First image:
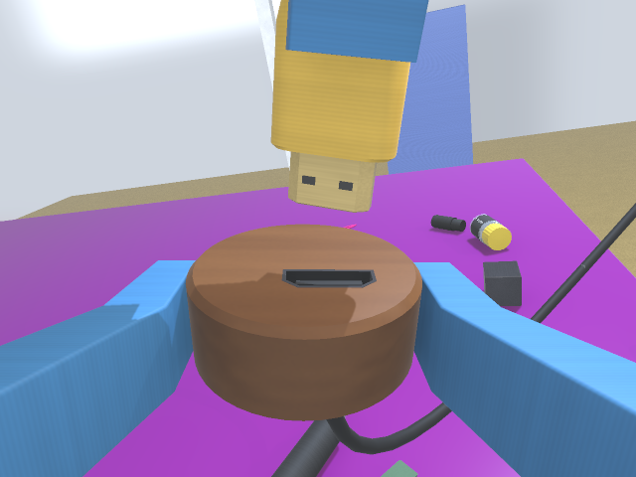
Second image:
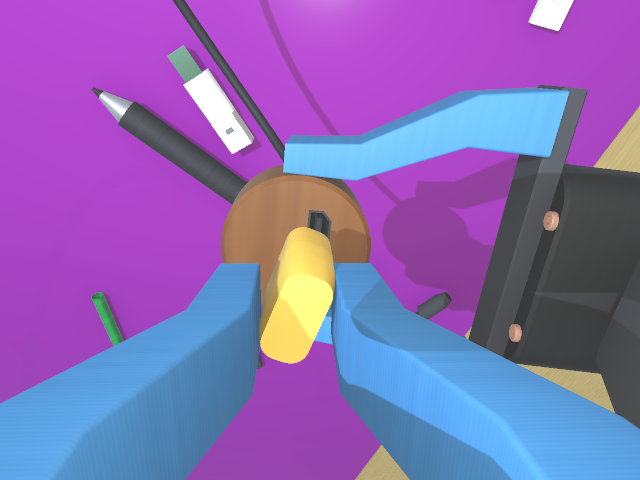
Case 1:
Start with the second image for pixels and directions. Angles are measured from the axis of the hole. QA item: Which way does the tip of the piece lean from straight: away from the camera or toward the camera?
The tip leans 4° away from the camera.
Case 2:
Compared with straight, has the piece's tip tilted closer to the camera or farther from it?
Farther from the camera.
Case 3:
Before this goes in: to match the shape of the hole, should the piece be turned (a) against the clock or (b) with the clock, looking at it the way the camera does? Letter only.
a
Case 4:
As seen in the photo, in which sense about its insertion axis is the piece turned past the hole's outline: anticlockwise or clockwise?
clockwise
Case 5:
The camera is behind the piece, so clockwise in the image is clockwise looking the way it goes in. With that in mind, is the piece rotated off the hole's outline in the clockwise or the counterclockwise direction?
It's rotated off in the clockwise direction.
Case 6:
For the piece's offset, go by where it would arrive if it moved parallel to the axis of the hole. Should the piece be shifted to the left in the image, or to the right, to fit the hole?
It should be shifted to the right.
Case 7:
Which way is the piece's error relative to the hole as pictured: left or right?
Left
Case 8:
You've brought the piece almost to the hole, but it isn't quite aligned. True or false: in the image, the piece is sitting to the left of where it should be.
True
